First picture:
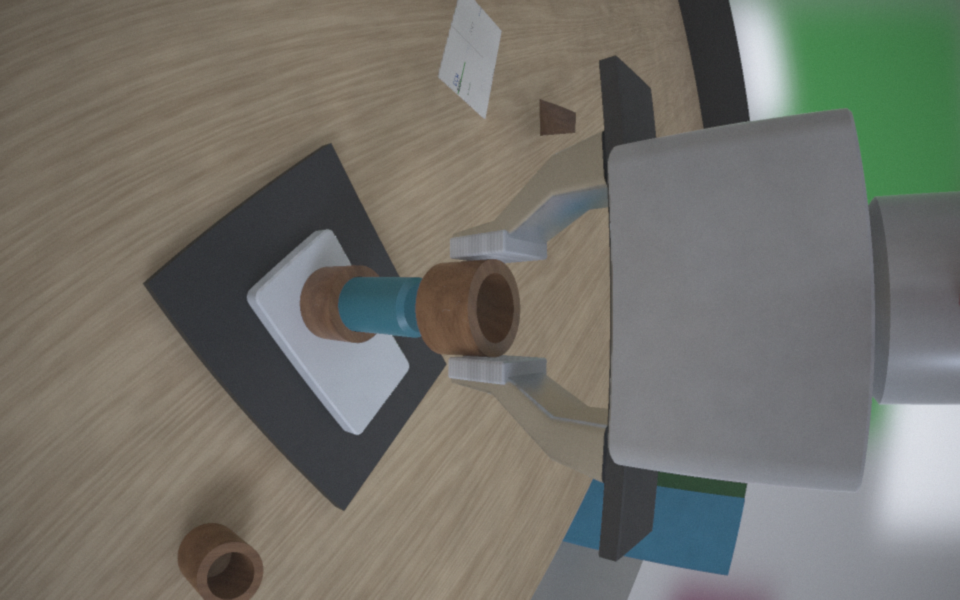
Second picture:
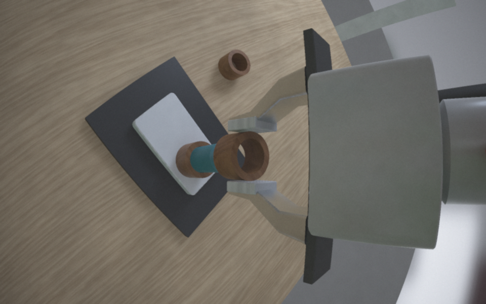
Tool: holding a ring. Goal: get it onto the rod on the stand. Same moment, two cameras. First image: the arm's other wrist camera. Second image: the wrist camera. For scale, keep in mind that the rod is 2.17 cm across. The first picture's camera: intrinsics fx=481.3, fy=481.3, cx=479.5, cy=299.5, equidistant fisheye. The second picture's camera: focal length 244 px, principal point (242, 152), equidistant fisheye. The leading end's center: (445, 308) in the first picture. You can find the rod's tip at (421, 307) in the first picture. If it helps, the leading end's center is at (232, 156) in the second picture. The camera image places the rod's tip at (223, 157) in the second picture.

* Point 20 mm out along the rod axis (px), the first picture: (466, 309)
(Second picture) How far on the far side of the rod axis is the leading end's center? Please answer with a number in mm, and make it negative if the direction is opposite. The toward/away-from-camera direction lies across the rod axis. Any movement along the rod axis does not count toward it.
0
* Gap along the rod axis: 11 mm
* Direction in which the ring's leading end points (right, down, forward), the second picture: [-0.62, 0.03, 0.79]
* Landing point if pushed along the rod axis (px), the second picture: (223, 157)
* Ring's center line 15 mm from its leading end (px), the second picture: (246, 156)
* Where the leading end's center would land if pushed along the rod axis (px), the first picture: (421, 307)
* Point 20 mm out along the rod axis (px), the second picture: (240, 155)
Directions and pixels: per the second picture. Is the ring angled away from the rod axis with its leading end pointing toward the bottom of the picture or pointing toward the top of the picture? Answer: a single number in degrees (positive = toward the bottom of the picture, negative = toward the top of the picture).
-2.5
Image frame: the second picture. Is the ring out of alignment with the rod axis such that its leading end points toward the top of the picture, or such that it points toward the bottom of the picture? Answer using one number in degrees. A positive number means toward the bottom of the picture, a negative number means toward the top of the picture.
-2.5
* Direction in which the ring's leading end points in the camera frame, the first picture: [-0.83, 0.02, 0.56]
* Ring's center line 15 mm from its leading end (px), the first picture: (482, 308)
